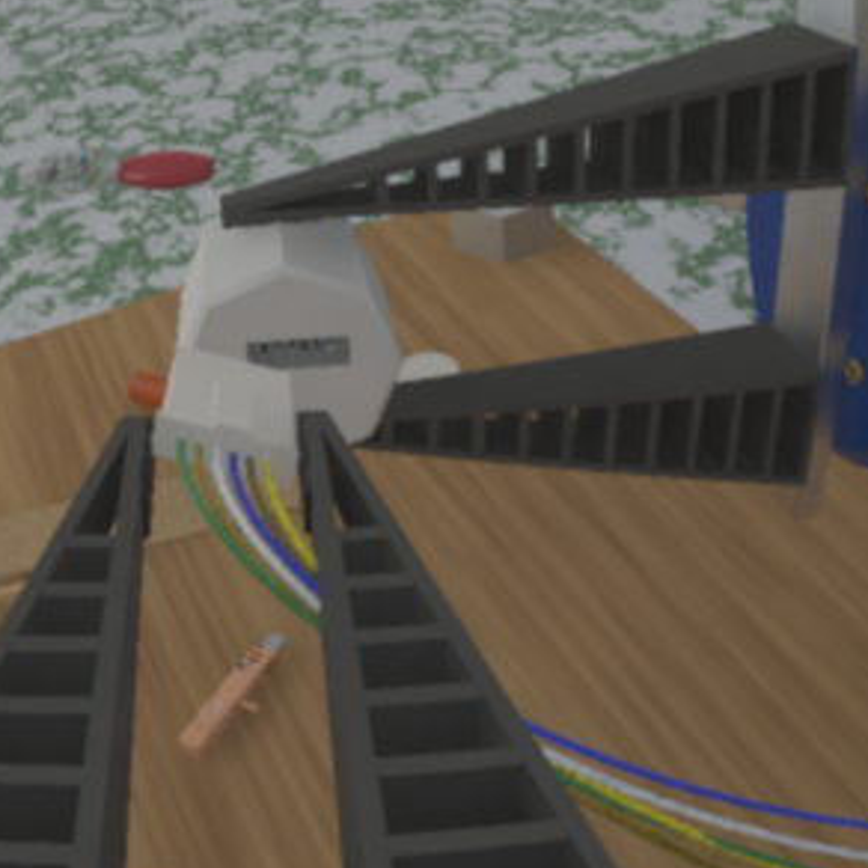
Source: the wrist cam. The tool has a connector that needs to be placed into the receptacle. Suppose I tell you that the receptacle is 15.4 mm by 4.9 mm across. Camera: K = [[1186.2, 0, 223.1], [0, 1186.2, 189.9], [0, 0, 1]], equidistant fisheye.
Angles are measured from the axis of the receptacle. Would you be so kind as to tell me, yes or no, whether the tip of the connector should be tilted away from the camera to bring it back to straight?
No
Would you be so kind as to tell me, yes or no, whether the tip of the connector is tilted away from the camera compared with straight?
Yes
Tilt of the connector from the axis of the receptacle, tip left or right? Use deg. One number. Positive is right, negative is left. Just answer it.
+1
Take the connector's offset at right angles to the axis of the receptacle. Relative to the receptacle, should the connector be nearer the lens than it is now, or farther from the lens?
Farther
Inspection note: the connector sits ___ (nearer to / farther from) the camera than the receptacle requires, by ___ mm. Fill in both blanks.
Nearer to, 7.9 mm
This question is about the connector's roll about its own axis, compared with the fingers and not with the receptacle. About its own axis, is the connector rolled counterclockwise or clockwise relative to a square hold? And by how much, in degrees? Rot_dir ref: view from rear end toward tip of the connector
clockwise, 17°
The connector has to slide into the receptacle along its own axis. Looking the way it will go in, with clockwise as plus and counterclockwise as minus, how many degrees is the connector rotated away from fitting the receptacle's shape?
+19°
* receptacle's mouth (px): (298, 353)
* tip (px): (229, 373)
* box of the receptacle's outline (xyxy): [246, 335, 350, 371]
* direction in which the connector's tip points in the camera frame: [0.03, -0.23, 0.97]
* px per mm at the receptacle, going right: 6.7
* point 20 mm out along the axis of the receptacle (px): (306, 419)
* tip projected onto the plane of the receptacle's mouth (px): (229, 310)
